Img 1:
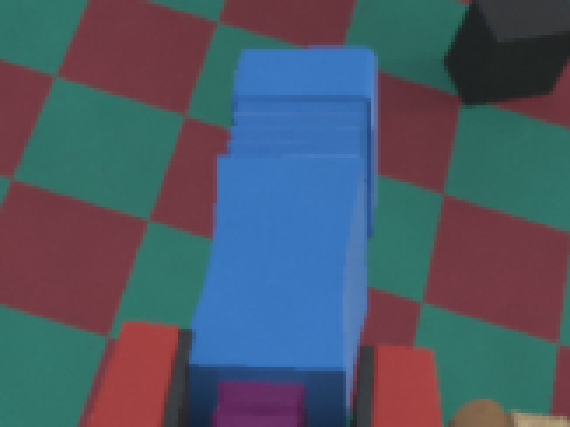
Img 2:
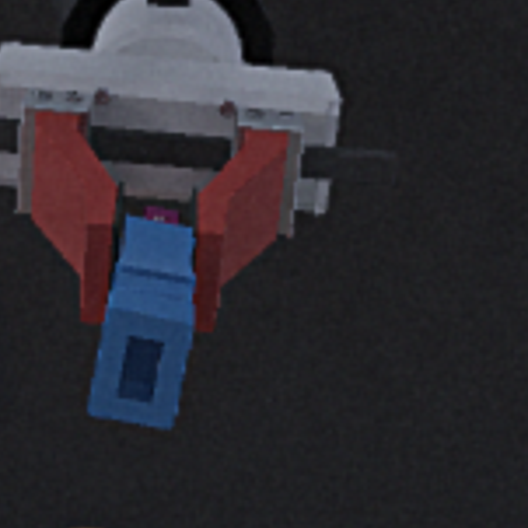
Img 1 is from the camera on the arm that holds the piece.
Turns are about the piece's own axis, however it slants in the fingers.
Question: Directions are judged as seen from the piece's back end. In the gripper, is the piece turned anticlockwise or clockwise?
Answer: anticlockwise
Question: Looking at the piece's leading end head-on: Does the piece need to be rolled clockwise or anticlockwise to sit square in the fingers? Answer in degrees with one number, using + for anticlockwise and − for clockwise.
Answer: 6
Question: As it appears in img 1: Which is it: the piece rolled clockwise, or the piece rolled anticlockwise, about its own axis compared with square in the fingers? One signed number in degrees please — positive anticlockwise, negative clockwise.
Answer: 6
